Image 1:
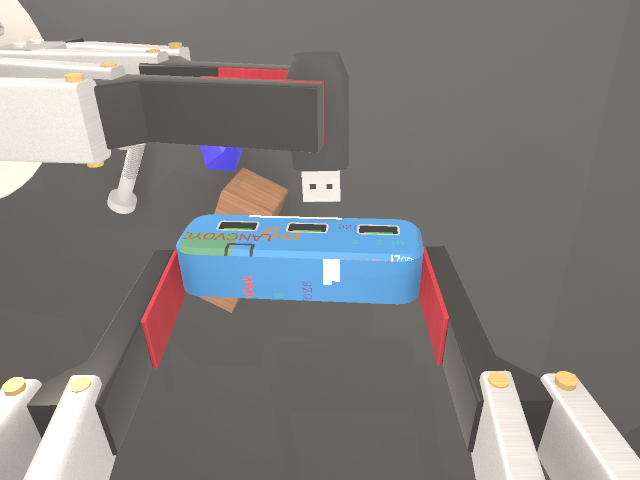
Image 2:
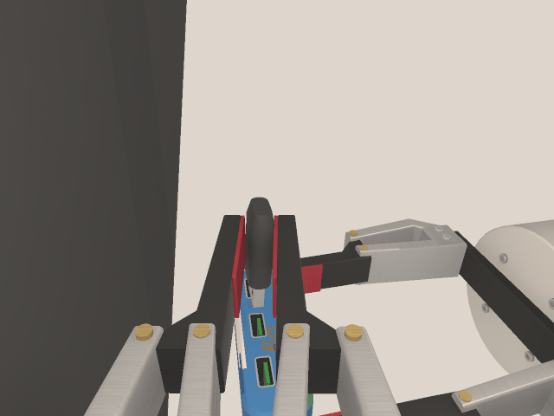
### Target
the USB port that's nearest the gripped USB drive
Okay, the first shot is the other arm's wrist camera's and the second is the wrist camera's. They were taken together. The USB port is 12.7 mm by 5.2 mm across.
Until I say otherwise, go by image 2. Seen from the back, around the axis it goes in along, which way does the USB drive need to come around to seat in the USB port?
Clockwise
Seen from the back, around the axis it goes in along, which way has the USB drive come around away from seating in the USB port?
Counterclockwise
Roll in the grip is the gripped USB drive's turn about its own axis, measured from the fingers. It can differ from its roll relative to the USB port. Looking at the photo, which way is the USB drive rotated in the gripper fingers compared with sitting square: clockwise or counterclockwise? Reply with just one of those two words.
counterclockwise
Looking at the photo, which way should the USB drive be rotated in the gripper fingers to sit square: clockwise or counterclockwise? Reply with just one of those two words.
clockwise
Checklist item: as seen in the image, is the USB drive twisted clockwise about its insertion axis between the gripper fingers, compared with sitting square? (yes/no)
No
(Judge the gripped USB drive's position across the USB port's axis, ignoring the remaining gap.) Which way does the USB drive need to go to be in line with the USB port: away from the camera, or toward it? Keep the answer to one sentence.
It needs to go toward the camera.
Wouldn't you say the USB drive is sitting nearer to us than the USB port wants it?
No
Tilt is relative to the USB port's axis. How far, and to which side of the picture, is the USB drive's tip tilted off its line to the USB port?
3.0° to the left
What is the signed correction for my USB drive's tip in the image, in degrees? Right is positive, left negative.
3.0°
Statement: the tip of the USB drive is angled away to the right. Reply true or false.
false
